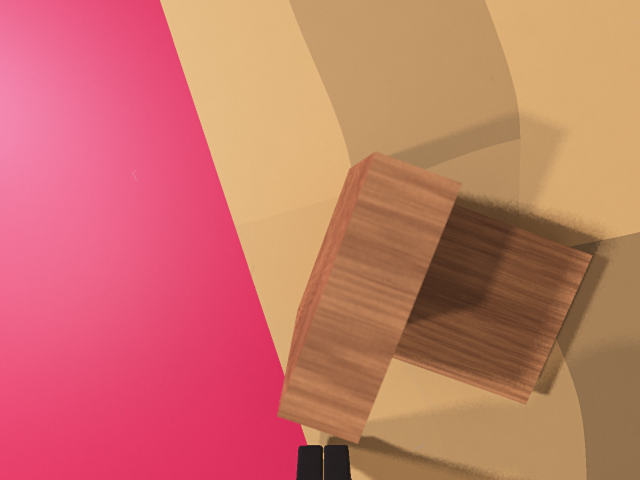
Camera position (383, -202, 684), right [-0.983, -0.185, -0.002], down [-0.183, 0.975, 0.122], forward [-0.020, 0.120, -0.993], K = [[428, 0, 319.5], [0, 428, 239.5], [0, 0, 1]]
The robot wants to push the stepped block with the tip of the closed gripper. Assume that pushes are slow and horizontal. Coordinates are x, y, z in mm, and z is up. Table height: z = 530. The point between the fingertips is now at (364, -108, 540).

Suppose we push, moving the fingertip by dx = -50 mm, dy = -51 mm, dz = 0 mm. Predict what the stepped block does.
It slides, and turns counterclockwise by about 20° (seen from above).

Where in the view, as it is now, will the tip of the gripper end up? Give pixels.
(491, 346)

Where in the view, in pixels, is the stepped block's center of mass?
(405, 280)

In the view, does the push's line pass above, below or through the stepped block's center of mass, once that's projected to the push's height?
Below it

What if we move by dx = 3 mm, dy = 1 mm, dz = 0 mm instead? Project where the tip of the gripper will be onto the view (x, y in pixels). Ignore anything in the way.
(315, 456)
